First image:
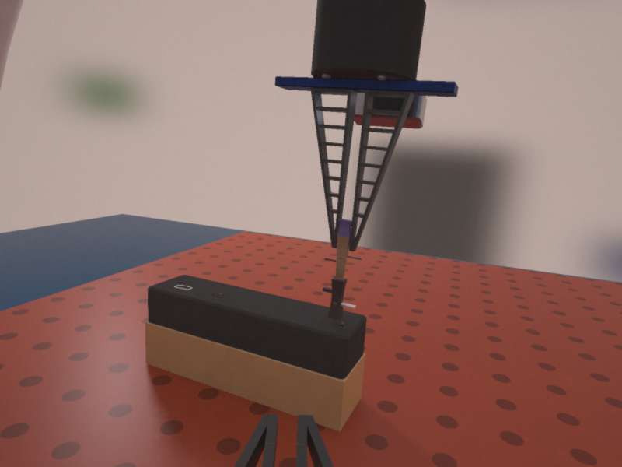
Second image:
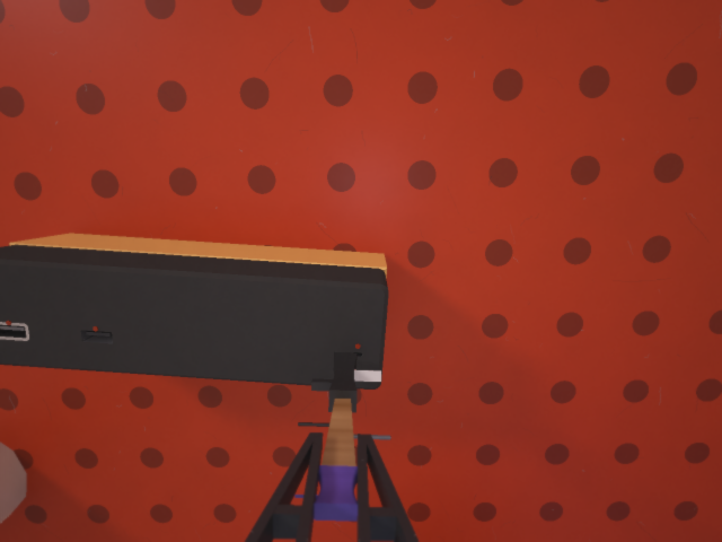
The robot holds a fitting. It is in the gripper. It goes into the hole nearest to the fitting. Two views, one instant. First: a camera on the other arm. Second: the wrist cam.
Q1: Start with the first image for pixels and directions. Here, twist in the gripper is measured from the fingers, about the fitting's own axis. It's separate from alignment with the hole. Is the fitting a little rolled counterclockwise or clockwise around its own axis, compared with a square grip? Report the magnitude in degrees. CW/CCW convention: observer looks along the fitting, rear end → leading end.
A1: Can't tell exactly from this view: probably between 26 deg clockwise and 7 deg counterclockwise. I'd look again from closer, or from another side.
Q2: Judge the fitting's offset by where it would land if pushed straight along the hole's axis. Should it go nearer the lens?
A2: Yes
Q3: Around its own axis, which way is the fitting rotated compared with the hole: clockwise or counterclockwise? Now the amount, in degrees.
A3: Can't tell exactly from this view: probably between 15 deg clockwise and 17 deg counterclockwise. I'd look again from closer, or from another side.
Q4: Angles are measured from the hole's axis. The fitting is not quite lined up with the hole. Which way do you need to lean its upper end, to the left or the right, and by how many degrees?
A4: To the left, 2°
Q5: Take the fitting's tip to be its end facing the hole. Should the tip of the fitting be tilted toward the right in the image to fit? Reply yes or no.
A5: yes
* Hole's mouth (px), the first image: (340, 325)
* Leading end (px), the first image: (334, 324)
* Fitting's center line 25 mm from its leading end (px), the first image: (338, 290)
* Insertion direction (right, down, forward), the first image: [-0.06, 0.98, 0.19]
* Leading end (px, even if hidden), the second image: (345, 355)
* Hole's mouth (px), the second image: (357, 354)
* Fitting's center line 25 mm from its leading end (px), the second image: (343, 388)
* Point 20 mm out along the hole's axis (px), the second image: (355, 379)
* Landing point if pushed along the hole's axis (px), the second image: (345, 355)
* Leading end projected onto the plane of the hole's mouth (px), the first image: (334, 324)
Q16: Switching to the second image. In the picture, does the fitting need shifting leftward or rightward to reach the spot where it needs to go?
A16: It needs shifting rightward.
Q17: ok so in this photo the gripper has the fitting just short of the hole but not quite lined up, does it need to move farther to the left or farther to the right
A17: farther to the right
